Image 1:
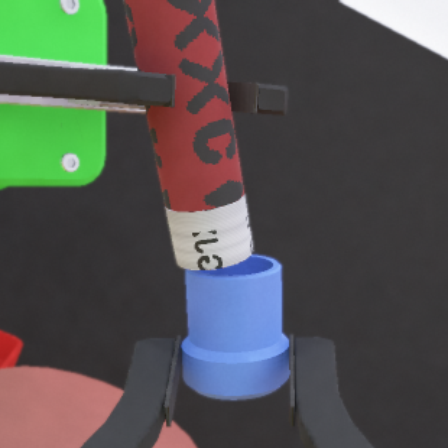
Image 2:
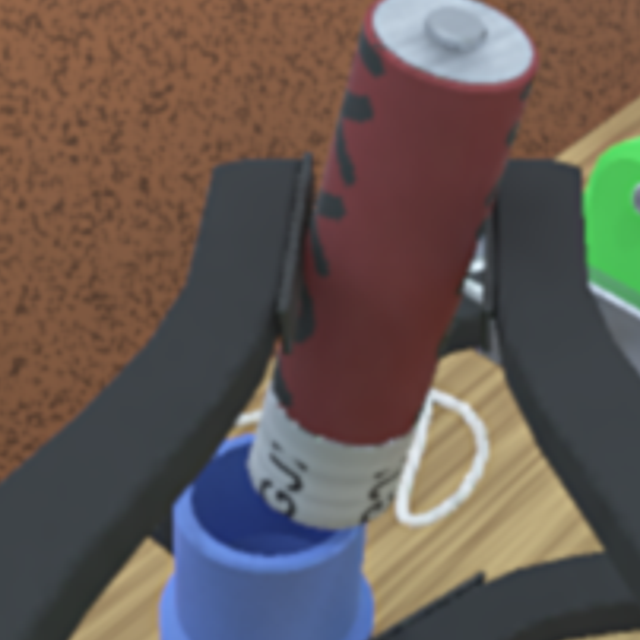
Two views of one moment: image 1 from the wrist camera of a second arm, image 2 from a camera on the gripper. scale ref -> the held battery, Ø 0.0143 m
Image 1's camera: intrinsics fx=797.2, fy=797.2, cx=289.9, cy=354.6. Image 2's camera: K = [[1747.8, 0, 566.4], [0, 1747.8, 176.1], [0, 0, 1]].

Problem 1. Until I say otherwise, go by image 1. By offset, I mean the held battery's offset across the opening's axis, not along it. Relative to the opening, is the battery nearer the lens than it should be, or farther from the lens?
Nearer

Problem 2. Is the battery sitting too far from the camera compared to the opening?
No

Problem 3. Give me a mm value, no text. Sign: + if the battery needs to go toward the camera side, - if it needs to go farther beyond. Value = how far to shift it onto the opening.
-3.4

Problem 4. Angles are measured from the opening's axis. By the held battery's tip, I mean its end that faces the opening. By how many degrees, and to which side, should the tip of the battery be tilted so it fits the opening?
8° to the left

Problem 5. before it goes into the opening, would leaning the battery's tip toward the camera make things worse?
no

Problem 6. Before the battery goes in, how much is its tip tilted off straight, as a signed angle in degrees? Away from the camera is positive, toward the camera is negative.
+5°

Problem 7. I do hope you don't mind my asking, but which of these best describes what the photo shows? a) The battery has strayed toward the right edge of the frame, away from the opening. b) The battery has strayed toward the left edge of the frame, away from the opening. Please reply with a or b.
b

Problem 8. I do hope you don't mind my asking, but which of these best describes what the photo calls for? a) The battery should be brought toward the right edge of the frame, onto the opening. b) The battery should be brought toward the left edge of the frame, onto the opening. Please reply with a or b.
a
